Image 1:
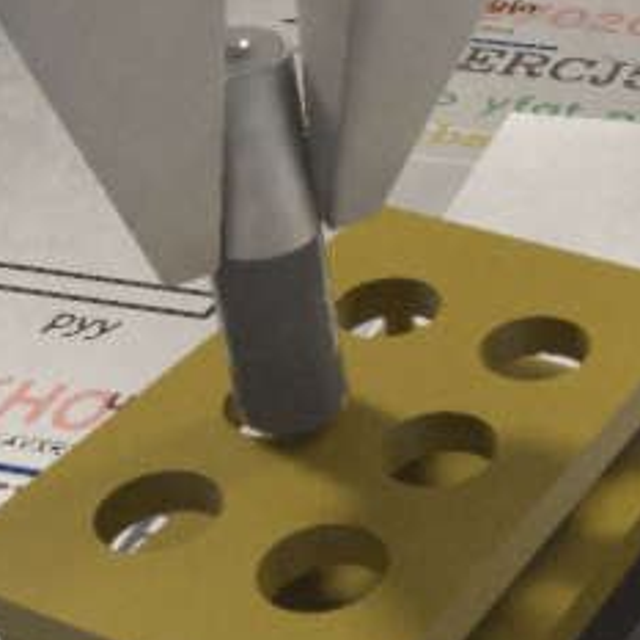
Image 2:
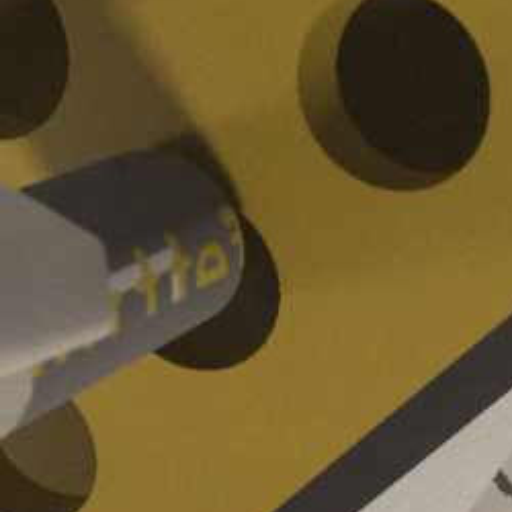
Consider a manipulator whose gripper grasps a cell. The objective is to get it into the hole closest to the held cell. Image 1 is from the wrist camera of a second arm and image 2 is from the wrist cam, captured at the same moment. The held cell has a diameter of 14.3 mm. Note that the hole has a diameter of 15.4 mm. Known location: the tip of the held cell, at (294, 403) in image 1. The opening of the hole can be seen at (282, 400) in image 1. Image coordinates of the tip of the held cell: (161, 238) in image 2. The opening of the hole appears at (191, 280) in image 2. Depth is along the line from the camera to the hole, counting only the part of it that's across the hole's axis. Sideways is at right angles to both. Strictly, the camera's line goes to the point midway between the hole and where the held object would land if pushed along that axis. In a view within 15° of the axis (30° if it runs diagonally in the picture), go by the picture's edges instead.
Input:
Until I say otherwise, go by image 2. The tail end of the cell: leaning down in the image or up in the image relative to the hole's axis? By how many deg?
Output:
0°

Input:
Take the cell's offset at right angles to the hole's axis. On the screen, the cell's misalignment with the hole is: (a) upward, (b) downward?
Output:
(a) upward

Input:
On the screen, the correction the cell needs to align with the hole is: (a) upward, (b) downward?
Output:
(b) downward
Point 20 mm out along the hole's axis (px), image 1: (257, 272)
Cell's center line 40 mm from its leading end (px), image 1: (242, 128)
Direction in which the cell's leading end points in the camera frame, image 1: [0.01, 0.83, 0.56]
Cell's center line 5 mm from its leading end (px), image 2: (125, 255)
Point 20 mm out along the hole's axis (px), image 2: (34, 362)
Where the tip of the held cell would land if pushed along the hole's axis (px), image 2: (174, 233)
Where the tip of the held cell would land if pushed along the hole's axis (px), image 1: (296, 414)

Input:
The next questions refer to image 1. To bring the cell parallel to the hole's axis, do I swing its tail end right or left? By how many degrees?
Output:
0°

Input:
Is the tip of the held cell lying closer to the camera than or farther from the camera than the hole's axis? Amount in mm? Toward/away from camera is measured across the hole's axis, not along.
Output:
Closer, 3.7 mm

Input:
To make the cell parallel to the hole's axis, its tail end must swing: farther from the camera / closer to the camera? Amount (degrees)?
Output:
0°
